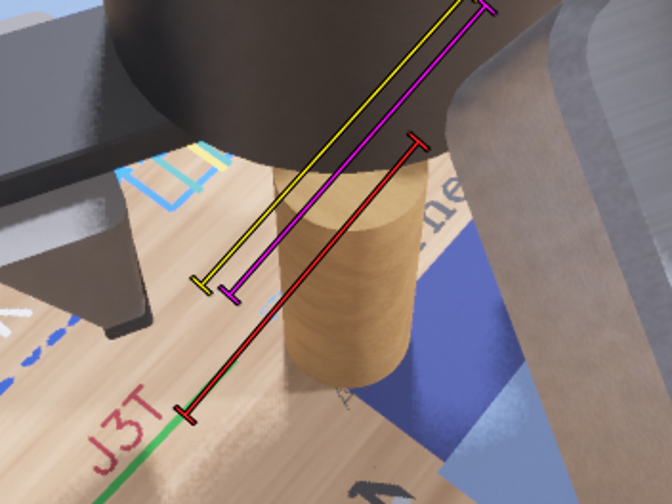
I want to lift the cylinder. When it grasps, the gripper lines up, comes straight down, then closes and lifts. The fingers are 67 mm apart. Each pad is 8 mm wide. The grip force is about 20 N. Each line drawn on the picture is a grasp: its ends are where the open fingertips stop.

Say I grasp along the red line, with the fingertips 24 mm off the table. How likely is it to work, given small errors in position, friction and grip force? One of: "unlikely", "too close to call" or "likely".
likely
